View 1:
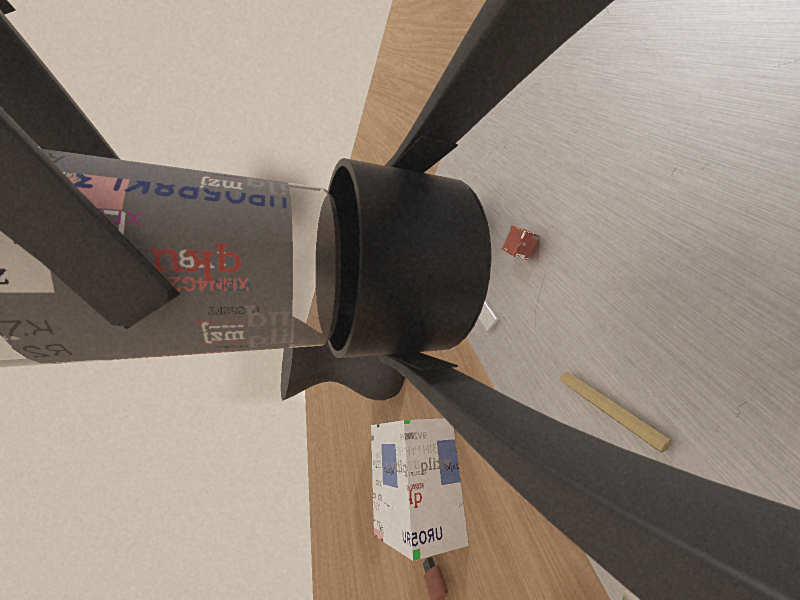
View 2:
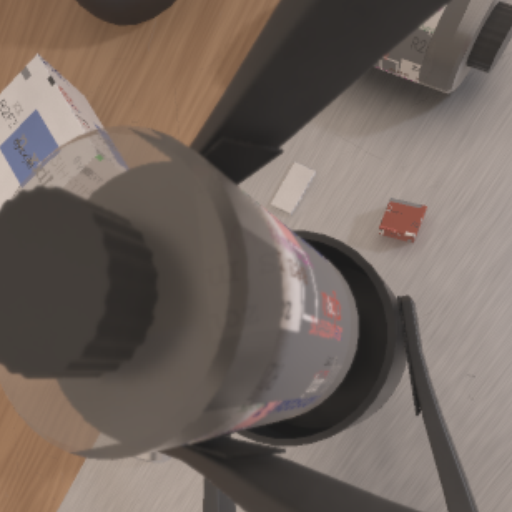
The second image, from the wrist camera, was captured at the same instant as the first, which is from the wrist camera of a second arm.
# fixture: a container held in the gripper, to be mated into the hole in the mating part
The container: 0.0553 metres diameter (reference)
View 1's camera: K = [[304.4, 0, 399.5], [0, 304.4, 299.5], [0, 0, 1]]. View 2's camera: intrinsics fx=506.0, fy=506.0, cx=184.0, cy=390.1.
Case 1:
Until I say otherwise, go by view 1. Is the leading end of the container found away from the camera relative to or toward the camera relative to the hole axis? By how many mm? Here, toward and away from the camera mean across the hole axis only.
away, 2.1 mm
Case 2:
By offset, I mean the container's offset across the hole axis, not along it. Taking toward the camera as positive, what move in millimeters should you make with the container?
2.1 mm
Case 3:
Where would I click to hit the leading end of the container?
(325, 268)
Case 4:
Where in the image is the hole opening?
(335, 261)
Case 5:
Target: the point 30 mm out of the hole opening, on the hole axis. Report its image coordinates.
(241, 256)
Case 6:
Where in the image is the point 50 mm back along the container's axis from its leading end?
(155, 263)
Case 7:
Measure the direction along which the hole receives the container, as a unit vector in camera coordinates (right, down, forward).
[0.92, 0.00, 0.40]
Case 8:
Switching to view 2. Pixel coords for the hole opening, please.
(280, 339)
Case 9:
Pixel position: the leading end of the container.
(269, 332)
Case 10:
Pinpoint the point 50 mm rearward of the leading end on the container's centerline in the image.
(195, 317)
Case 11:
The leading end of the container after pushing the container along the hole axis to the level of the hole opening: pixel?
(272, 333)
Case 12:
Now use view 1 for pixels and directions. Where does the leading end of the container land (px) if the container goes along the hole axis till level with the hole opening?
(333, 268)
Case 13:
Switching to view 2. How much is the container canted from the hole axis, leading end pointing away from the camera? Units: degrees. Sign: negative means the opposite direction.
0
